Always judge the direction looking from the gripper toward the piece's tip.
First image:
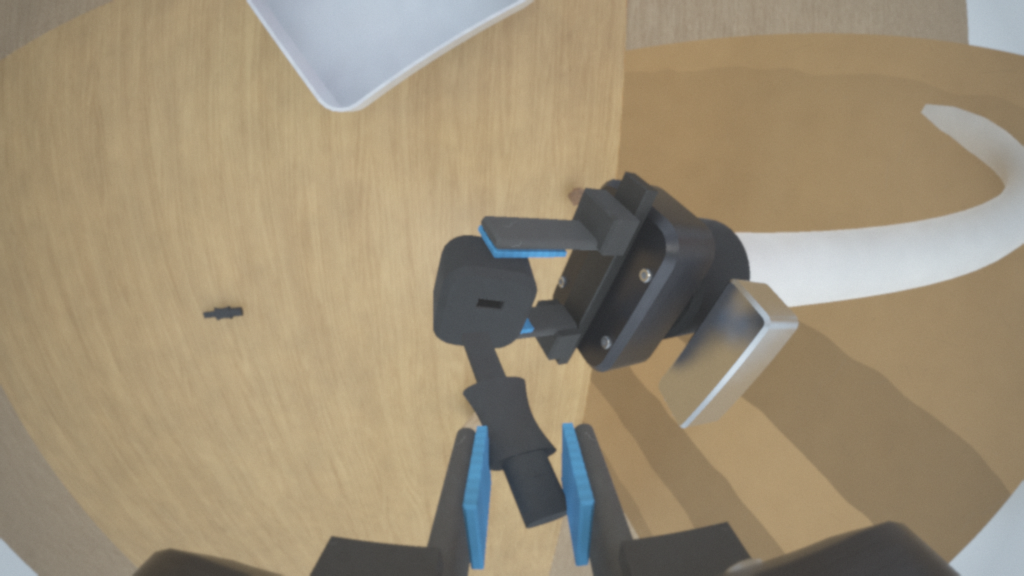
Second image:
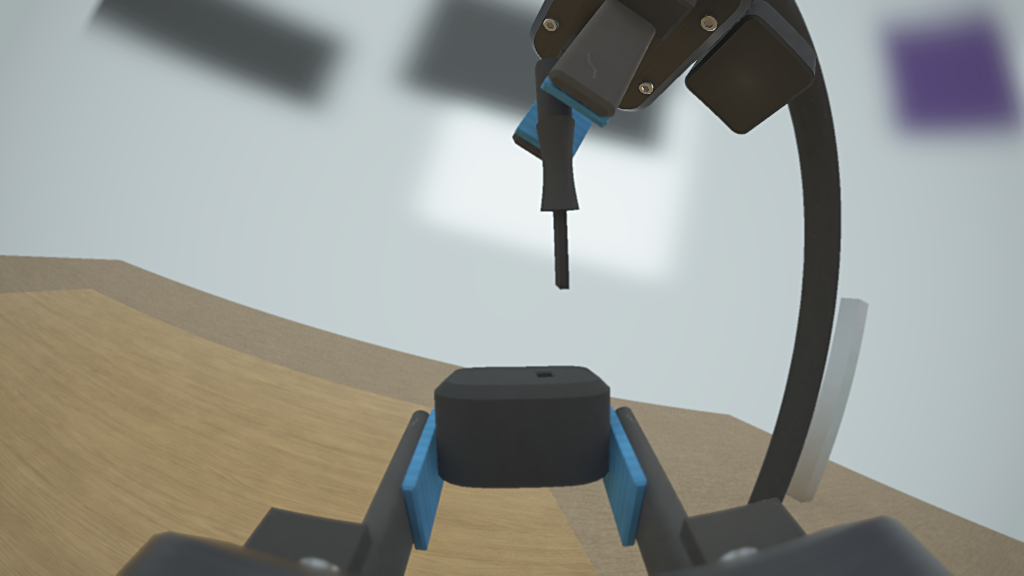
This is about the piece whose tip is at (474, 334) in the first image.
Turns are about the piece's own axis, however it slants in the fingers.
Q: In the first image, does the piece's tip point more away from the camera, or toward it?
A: away

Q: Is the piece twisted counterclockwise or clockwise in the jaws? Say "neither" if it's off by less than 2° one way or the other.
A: clockwise
